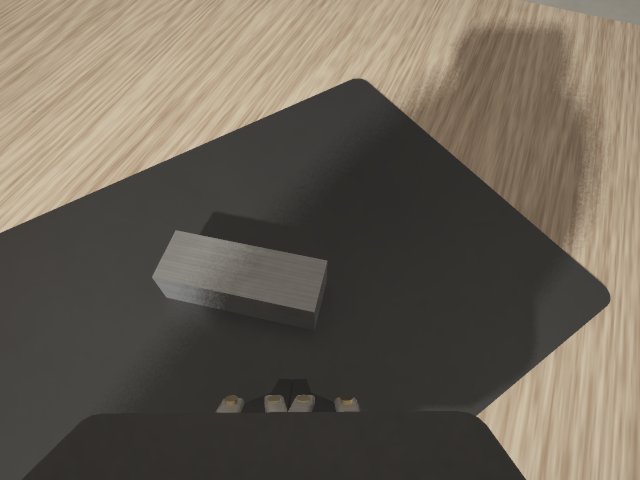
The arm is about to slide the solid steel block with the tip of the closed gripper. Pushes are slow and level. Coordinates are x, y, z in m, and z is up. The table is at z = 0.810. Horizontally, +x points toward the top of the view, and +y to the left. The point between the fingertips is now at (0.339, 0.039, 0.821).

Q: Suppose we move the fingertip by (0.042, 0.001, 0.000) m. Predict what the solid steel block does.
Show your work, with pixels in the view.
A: The push goes from (292, 391) to (294, 296).
In the view, it goes mostly up.
The center of mass is at (244, 279).
The push's line passes right of the center of mass.
Pushing up, right of the center of mass, turns it counterclockwise.
Answer: It slides, and turns counterclockwise by about 15° (seen from above).

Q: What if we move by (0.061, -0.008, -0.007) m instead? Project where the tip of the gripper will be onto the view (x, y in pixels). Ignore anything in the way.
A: (314, 267)

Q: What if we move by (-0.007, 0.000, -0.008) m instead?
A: (293, 414)

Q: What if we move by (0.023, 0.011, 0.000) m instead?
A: (268, 336)
